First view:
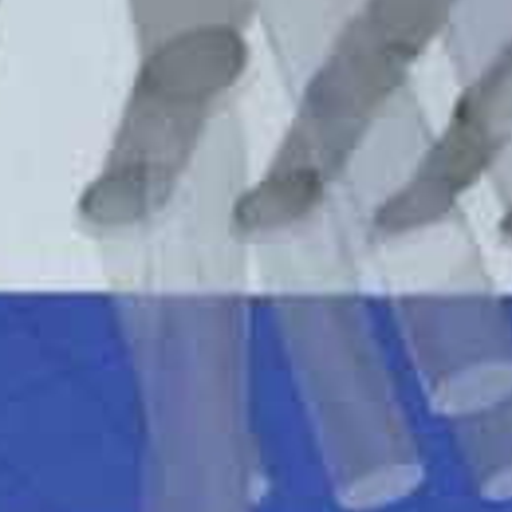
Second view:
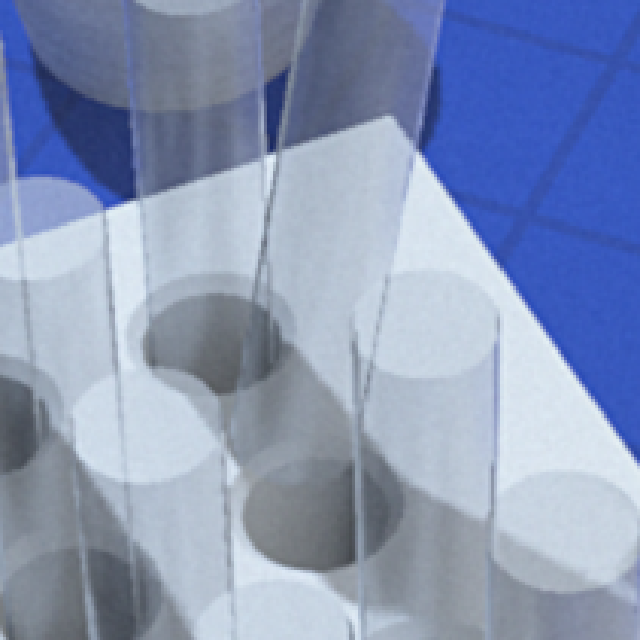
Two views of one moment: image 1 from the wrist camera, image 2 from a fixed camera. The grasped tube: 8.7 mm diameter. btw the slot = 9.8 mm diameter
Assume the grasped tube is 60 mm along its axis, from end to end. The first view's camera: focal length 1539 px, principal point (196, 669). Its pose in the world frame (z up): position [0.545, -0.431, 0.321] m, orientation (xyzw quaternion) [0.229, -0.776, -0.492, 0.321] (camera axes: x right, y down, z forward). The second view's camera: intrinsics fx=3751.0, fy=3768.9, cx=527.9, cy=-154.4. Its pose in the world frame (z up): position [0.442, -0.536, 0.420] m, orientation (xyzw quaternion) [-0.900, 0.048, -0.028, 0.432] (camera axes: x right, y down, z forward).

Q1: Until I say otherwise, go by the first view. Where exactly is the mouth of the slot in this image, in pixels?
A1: (198, 75)
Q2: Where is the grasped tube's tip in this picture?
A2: (196, 120)
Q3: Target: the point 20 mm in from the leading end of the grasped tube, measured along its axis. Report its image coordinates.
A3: (196, 315)
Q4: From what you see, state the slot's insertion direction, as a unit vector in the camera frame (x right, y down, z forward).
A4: [-0.27, -0.91, 0.31]
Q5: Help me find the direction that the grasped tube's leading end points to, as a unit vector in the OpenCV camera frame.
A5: [0.00, -0.95, 0.32]
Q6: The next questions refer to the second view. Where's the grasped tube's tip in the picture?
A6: (291, 450)
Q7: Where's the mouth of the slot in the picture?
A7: (315, 503)
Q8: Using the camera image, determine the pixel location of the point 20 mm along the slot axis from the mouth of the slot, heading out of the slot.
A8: (306, 288)
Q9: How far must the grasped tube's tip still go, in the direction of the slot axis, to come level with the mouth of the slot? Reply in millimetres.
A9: 2.4 mm
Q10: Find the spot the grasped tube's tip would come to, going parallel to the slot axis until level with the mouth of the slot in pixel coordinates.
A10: (293, 475)
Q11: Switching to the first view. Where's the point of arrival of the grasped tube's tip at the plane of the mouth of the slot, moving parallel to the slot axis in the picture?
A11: (189, 98)
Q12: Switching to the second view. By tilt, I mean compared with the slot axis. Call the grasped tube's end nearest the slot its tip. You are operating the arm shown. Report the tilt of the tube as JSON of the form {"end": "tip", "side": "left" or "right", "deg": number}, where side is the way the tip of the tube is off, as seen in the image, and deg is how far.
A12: {"end": "tip", "side": "left", "deg": 11}
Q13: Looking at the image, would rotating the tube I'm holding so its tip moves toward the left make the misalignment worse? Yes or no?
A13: Yes
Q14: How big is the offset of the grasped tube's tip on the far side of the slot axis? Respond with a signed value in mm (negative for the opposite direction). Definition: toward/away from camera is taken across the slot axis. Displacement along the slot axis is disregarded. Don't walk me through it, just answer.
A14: 2.5
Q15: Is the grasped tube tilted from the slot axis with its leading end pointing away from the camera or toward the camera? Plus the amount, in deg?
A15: 12 degrees toward
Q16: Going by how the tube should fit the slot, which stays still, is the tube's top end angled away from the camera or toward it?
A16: The top end is angled 12 degrees away from the camera.
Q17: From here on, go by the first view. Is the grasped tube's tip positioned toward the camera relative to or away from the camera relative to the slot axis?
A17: away
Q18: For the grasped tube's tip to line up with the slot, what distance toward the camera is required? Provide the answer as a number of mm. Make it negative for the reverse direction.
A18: 2.5
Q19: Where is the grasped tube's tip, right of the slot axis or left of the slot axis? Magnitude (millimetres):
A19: 1.4 mm left
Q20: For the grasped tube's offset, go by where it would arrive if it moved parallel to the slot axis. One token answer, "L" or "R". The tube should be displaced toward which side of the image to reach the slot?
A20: R
